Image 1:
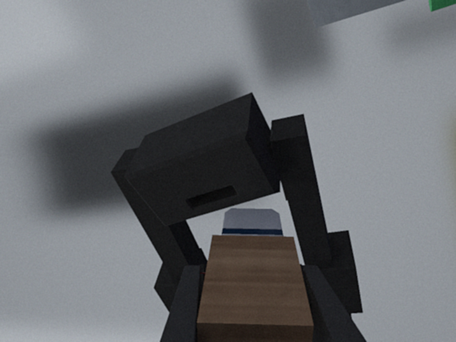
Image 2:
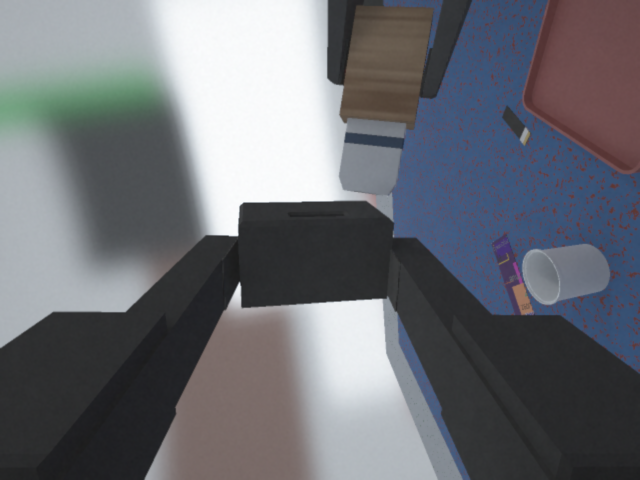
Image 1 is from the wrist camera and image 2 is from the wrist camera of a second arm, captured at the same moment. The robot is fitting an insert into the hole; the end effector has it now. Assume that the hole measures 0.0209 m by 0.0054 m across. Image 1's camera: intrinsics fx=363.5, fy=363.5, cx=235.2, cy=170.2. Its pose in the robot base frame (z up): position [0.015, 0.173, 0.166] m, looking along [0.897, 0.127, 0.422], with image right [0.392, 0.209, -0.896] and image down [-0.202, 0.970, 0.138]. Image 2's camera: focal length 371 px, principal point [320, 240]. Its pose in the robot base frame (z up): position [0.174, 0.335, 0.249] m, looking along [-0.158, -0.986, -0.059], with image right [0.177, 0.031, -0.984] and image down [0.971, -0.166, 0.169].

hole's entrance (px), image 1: [212, 198]
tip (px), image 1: [251, 213]
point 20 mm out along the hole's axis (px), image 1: [204, 234]
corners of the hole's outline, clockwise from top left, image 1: [187, 200], [231, 186], [237, 195], [193, 209]
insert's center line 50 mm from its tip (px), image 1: [253, 303]
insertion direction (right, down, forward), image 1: [0.09, -0.61, 0.78]
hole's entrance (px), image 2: [318, 214]
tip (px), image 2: [365, 192]
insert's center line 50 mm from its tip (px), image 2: [388, 50]
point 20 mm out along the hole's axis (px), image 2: [319, 159]
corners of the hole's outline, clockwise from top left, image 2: [289, 212], [343, 211], [347, 215], [291, 216]
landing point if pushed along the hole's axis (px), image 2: [363, 217]
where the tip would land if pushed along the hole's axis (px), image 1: [252, 197]
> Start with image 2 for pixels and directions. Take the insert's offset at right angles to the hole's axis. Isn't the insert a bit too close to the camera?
Yes
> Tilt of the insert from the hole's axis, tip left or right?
left
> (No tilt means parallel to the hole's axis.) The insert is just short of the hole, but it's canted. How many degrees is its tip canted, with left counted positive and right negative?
+6°
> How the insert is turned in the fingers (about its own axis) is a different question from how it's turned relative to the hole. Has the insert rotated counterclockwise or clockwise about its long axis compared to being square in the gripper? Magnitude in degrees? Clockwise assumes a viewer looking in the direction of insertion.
counterclockwise, 2°
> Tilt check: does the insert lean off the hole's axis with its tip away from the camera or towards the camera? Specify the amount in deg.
towards, 16°
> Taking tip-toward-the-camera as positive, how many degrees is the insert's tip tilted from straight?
16 degrees
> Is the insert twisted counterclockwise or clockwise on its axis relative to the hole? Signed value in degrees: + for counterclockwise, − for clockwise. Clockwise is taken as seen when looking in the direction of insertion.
-25
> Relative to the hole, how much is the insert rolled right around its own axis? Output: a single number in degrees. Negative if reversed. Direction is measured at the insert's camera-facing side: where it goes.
-25
